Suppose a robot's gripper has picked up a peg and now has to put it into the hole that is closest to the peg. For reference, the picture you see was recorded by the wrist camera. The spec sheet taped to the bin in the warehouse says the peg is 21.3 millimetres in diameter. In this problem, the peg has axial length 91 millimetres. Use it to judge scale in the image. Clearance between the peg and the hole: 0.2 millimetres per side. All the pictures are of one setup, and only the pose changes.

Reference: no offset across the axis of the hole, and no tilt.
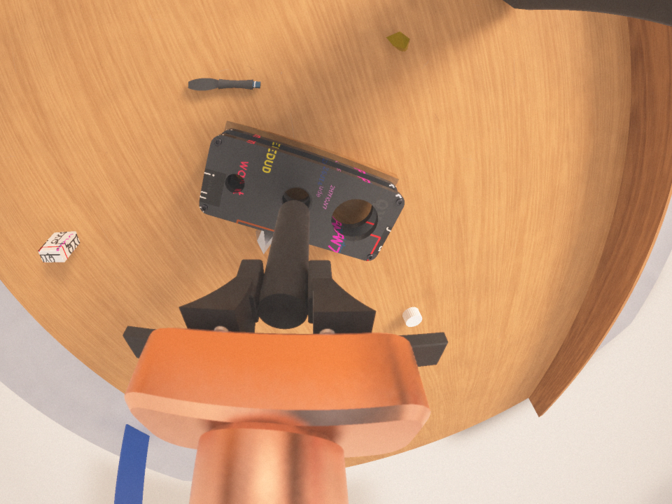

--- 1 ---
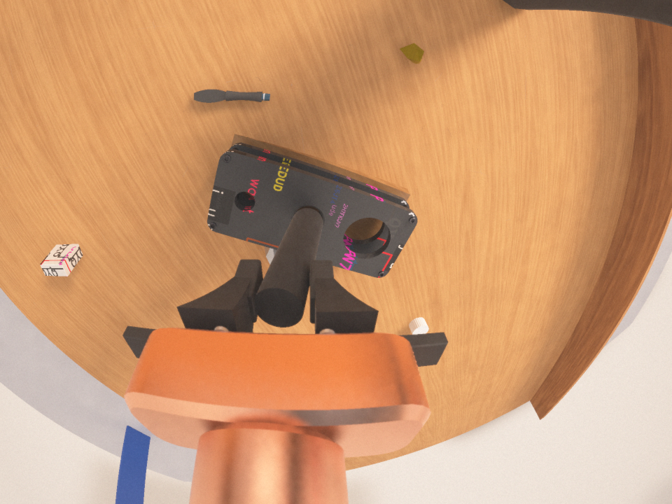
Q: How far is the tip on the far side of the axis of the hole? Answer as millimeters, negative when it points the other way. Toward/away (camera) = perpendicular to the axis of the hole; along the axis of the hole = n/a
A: -4.3
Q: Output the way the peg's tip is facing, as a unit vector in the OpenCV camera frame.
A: [0.05, -0.48, 0.88]
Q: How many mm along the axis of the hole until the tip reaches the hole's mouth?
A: 11.6 mm

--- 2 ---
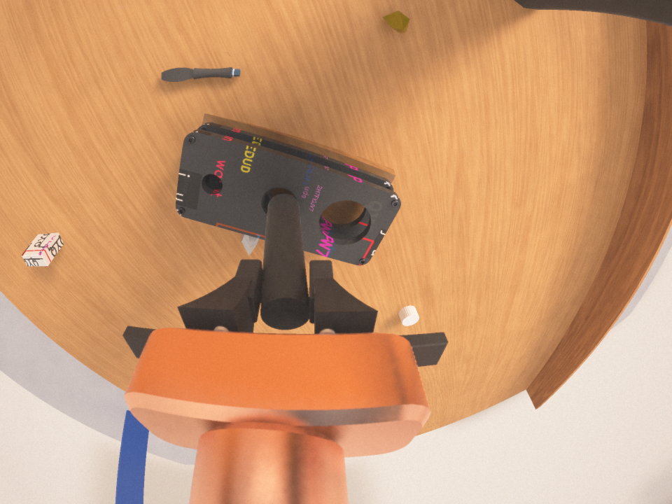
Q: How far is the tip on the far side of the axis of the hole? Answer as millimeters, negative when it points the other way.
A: 1.7
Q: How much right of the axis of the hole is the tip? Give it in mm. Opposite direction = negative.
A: 3.4
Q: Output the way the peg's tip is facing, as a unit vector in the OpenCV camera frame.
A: [-0.15, -0.61, 0.77]
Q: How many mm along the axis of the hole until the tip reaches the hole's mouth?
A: 1.3 mm

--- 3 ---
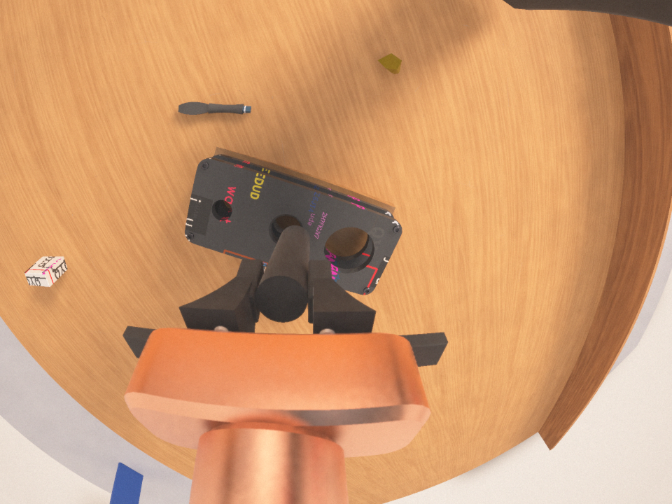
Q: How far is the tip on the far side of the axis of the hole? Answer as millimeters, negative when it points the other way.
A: 5.0
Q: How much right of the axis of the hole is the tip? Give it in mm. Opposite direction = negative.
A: 7.5
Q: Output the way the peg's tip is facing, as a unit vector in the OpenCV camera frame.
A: [-0.07, -0.30, 0.95]
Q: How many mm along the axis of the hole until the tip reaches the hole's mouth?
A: 1.5 mm

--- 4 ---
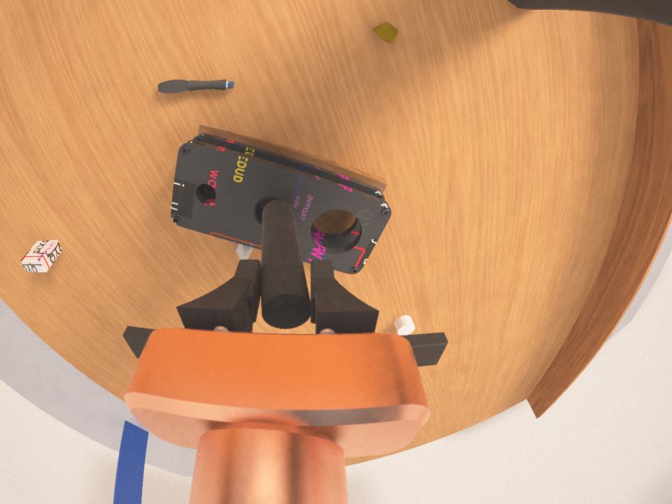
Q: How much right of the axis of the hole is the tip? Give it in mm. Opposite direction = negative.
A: 4.8
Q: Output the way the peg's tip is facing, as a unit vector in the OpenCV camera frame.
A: [-0.20, -0.56, 0.80]
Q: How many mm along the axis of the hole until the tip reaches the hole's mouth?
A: 1.6 mm

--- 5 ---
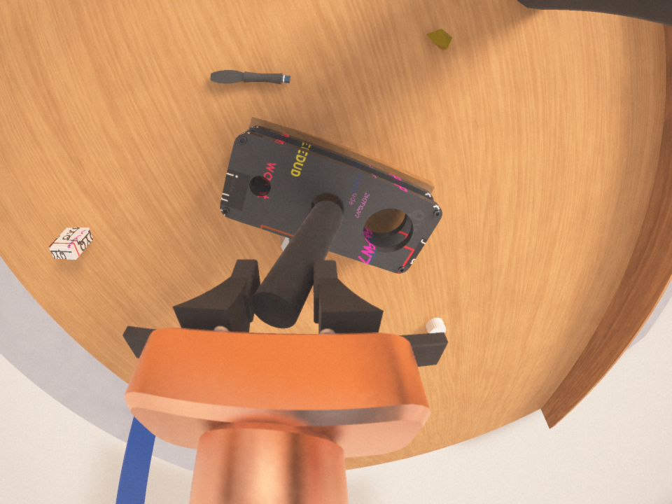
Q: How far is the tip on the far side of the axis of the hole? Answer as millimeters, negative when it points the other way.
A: 1.6
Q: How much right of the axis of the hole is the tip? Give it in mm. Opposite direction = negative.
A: 1.2
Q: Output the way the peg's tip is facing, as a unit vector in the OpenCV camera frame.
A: [0.23, -0.54, 0.81]
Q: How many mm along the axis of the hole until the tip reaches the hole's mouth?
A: 6.0 mm
